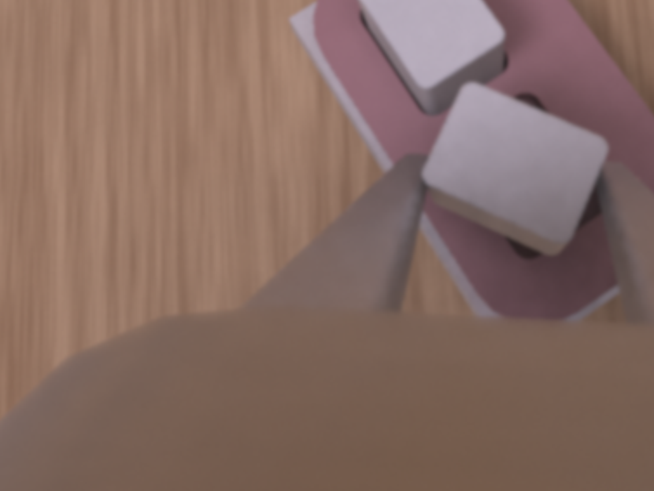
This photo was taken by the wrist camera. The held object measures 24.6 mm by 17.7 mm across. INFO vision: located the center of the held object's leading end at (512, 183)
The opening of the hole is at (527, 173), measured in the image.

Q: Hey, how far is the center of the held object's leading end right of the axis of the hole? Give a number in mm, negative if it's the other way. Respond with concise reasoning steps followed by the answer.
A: Leading end at (512, 183), hole at (527, 173)
Gap along the axis ≈ 5.9 mm
Pushed straight in, it lands at (511, 188)
Its miss has a component of 16.1 px left
Scale that way ≈ 5.48 px/mm
Offset = 16.1 / 5.48 = 2.9 mm
Answer: -2.9

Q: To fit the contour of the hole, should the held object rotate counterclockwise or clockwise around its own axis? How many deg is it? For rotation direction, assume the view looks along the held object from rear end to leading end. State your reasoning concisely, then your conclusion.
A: Across its leading end, its midline runs from (448, 155) to (576, 212)
Matched to the hole, that would run from (473, 126) to (552, 242)
So it's rolled about 32° counterclockwise
Answer: Clockwise, 32°

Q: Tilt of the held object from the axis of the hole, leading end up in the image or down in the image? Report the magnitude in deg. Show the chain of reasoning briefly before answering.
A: Leading end at (512, 183)
20 mm back along its center line: (514, 164)
If it were straight, that would be at (514, 164)
The difference has a component of 0.0 px up in the image
At about 6.35 px/mm, that's 0.0 / 6.35 = 0.0 mm
Its rear end leans asin(0.0 / 20) = 0° that way
Answer: 0°

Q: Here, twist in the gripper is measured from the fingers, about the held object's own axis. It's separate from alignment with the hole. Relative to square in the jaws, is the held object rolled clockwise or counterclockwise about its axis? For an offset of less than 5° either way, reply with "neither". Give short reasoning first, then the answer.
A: Across its leading end, its midline runs from (448, 155) to (576, 212)
Square in the fingers, that would run from (442, 180) to (582, 186)
So it's rolled about 22° clockwise
Answer: Clockwise

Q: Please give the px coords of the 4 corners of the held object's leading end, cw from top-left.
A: (469, 111), (596, 166), (557, 259), (428, 200)

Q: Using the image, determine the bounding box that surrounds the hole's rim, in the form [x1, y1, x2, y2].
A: [442, 86, 614, 266]

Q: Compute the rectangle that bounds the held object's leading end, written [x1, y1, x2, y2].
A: [428, 111, 596, 259]

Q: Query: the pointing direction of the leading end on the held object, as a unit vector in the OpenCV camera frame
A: [0.05, 0.28, 0.96]
